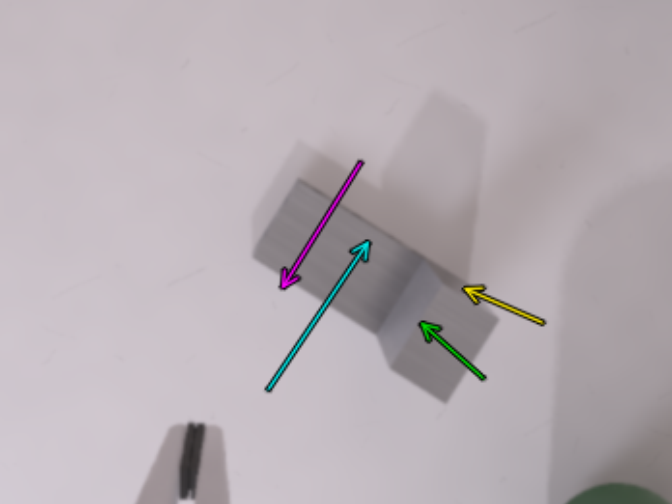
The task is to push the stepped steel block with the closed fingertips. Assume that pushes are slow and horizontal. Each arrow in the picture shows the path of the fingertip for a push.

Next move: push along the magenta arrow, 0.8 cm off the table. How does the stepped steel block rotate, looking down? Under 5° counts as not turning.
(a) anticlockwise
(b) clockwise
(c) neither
a
